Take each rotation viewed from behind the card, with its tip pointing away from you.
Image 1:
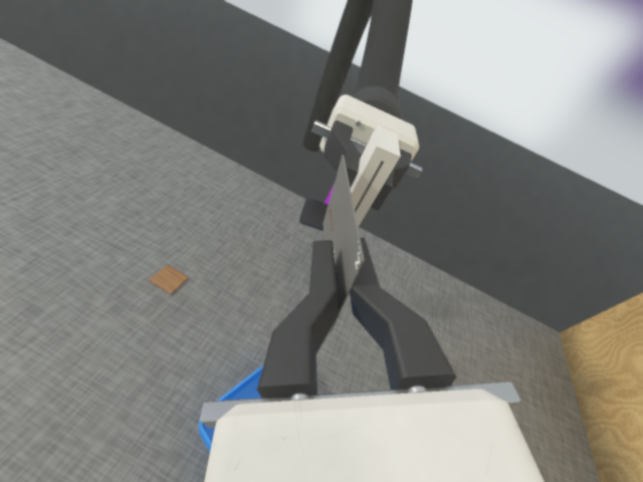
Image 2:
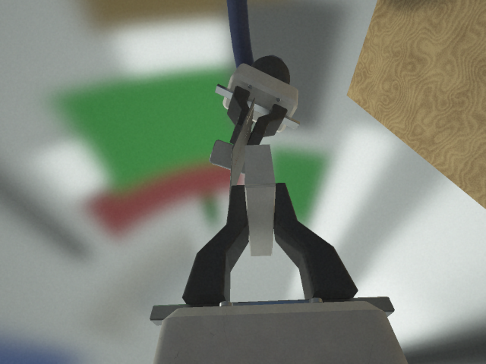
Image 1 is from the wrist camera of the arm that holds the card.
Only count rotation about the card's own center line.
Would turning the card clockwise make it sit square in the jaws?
No
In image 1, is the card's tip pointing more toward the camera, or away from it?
Away
